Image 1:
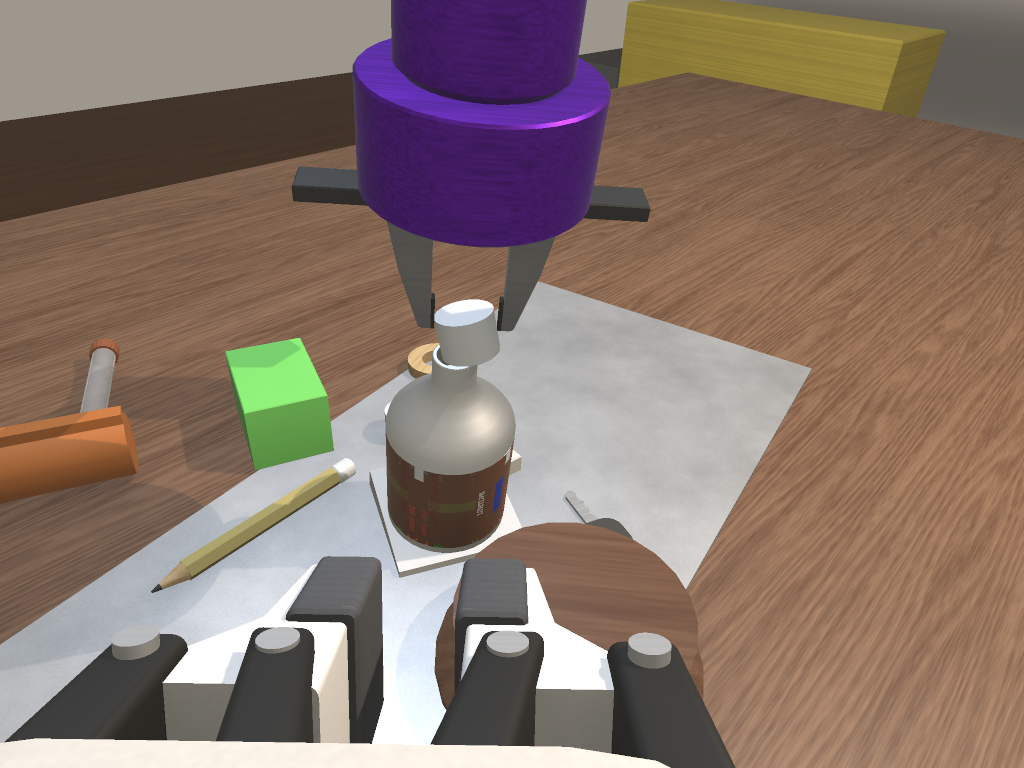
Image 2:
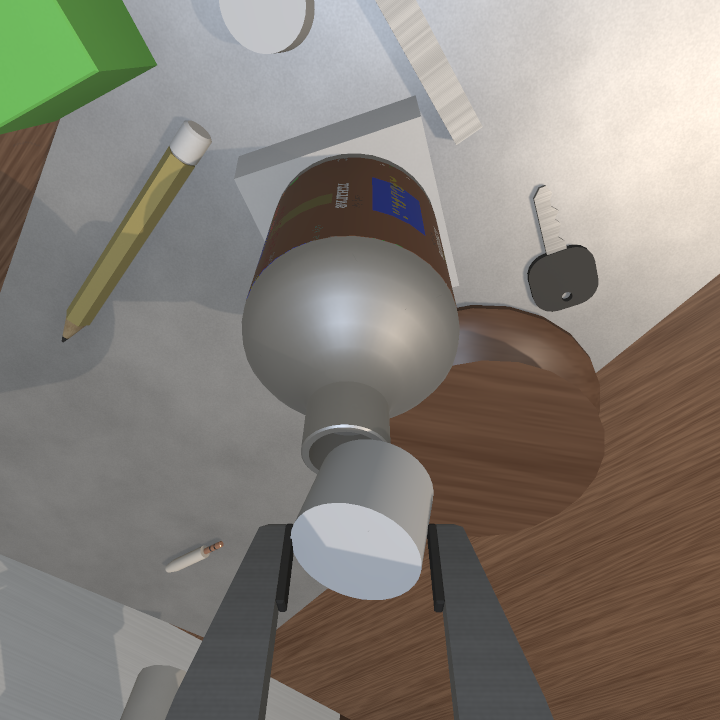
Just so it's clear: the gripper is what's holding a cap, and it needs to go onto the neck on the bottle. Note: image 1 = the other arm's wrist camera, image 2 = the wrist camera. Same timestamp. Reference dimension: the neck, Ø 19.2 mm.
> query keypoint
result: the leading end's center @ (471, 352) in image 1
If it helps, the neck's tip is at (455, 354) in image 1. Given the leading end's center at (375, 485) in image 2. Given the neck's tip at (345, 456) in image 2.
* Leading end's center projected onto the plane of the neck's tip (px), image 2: (375, 466)
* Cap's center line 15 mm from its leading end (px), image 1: (465, 319)
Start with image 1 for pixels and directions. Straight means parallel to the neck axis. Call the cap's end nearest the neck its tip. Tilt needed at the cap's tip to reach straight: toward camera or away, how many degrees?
Away, 12°
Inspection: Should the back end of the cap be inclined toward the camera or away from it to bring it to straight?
The back end should be inclined 12° toward the camera.
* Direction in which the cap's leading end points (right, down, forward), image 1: [0.14, 0.85, 0.50]
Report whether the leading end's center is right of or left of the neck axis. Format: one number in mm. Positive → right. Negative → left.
+7
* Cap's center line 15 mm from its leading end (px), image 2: (358, 540)
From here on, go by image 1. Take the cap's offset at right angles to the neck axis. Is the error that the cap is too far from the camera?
No
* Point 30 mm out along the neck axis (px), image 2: (339, 600)
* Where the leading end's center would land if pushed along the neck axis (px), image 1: (470, 361)
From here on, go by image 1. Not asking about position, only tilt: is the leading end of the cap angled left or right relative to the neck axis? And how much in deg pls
Right, 14°
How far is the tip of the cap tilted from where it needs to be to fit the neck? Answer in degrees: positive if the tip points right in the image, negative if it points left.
+14°
